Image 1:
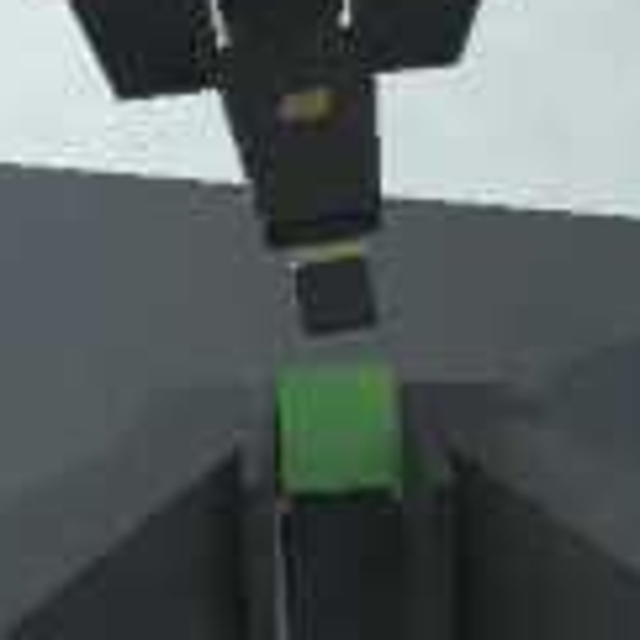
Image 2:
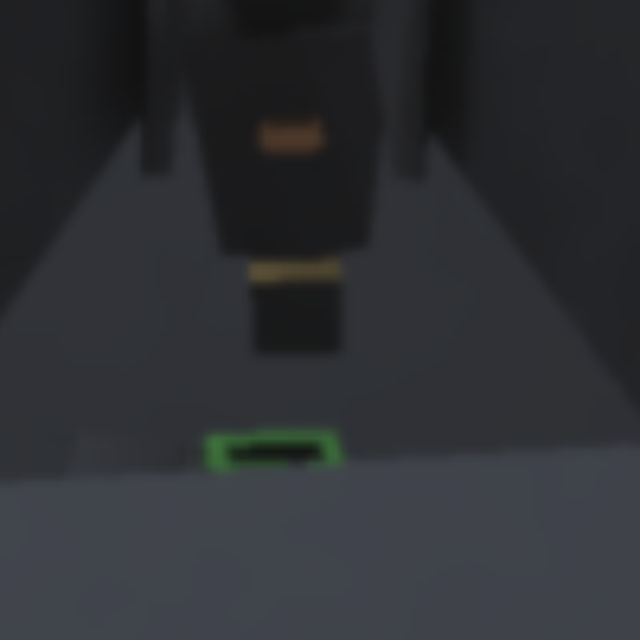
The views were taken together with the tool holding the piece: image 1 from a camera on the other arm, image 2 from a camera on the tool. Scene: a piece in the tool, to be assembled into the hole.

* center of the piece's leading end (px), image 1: [341, 329]
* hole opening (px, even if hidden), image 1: [329, 373]
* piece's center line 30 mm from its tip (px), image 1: [294, 64]
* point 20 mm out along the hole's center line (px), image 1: [314, 179]
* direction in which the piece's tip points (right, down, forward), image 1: [0.16, 0.96, -0.23]
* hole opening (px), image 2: [275, 452]
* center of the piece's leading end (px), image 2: [297, 348]
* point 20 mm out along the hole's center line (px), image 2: [288, 241]
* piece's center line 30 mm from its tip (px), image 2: [285, 21]
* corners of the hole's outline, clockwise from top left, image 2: [224, 444], [320, 440], [327, 461], [228, 465]
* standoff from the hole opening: 6 mm
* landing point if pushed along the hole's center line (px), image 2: [293, 408]
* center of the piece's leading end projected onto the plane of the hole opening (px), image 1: [345, 386]

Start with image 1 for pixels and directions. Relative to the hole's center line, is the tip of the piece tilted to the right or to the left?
right

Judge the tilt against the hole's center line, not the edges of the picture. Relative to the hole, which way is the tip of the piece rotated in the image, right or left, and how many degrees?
Right, 5 degrees

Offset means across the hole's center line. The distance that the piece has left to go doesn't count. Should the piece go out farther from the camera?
No

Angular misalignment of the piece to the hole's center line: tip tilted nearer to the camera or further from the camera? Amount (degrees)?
nearer, 2°

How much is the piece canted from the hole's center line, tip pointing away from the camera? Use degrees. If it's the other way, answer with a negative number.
-2

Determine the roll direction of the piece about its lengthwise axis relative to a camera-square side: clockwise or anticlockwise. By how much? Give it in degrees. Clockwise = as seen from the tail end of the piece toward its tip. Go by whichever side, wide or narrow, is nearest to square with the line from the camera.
Unclear from this view: probably between 1° clockwise and 32° anticlockwise. A closer look or another angle would help.

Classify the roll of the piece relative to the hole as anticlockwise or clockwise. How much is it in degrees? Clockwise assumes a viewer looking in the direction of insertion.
Unclear from this view: somewhere between 21° clockwise and 7° anticlockwise. I'd look again from closer, or from another side.
